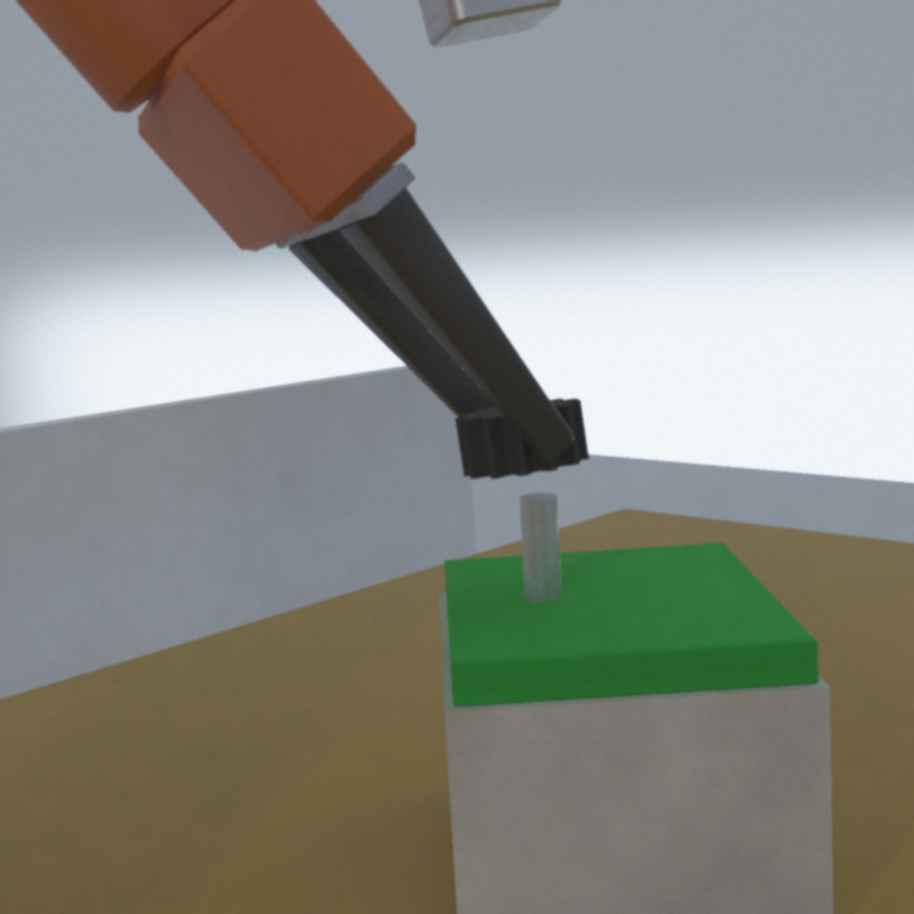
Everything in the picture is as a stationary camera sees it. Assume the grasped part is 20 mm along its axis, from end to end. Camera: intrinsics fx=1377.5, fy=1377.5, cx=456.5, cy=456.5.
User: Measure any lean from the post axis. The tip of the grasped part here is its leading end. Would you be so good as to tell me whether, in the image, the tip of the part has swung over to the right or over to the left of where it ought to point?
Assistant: It has swung 5° over to the right.
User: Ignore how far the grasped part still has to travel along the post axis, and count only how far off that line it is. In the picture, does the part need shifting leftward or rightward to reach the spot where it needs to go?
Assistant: It needs shifting rightward.
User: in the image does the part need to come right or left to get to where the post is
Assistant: right
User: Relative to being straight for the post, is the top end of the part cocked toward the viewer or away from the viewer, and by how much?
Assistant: Away from the viewer, 2°
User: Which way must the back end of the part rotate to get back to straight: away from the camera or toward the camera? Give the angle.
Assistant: Toward the camera, 2°
